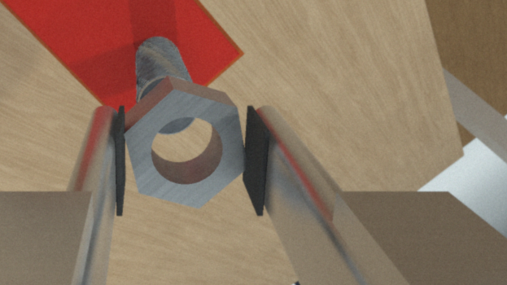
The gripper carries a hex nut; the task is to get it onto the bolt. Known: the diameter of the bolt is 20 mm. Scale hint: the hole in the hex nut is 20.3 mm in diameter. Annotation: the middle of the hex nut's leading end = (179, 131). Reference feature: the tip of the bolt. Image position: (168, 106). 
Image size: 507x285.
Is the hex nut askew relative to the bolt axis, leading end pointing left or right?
Left

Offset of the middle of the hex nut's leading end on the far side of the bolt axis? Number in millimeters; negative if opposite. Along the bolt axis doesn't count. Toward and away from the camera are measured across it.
8

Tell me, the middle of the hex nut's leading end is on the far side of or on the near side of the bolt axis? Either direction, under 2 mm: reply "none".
Far side

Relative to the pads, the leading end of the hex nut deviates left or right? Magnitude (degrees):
4° left
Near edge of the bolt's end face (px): (161, 78)
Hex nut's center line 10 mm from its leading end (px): (183, 142)
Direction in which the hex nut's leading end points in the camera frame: [-0.06, -0.34, 0.94]
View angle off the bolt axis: 17°
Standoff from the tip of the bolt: 2 mm
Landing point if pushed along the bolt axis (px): (179, 130)
